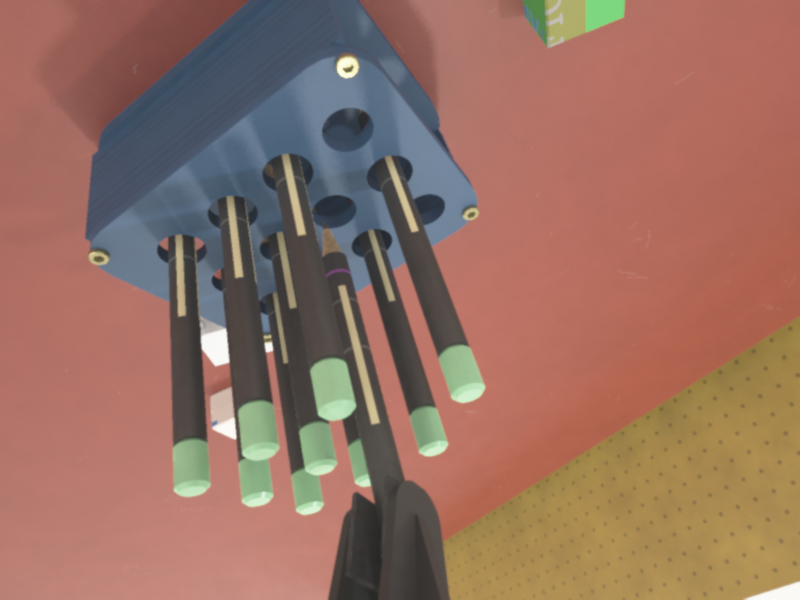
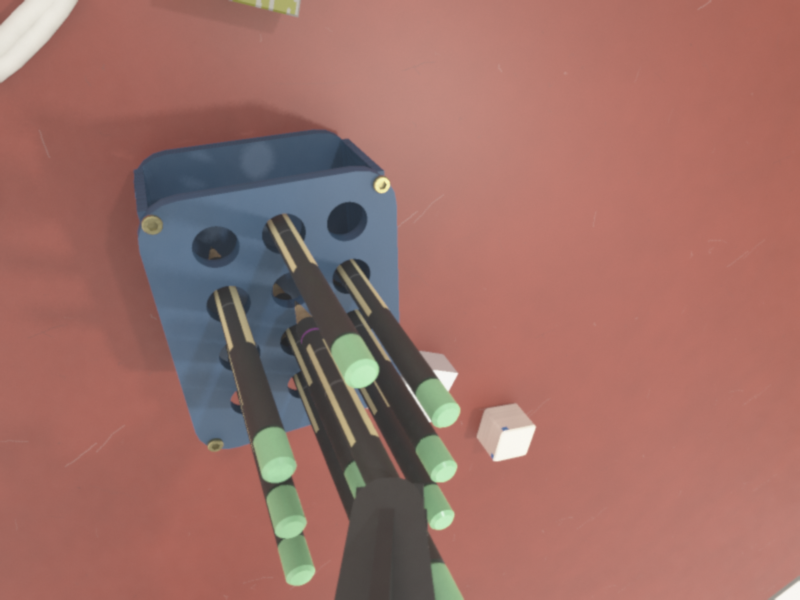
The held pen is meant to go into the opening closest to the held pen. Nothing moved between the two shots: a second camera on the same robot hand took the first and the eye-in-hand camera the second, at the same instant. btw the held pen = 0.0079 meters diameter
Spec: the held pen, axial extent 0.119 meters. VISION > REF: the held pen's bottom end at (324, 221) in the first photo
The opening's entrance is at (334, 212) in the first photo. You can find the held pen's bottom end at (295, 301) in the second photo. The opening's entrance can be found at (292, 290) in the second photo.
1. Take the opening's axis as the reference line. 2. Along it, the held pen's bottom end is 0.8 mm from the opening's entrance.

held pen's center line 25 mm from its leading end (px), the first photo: (339, 283)
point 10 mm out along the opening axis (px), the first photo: (340, 235)
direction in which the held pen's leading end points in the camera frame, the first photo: [-0.25, -0.79, 0.56]
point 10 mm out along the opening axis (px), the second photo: (299, 305)
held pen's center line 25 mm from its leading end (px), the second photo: (315, 342)
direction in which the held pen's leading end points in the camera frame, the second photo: [-0.39, -0.50, 0.77]
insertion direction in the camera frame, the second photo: [-0.39, -0.50, 0.77]
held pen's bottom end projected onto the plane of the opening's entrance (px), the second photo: (294, 300)
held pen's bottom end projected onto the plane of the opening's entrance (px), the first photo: (323, 220)
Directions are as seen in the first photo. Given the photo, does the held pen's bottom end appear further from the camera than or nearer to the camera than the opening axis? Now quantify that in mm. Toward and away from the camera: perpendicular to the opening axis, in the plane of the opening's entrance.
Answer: 2.4 mm further
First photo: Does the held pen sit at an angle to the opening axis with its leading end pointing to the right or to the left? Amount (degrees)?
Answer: 0°
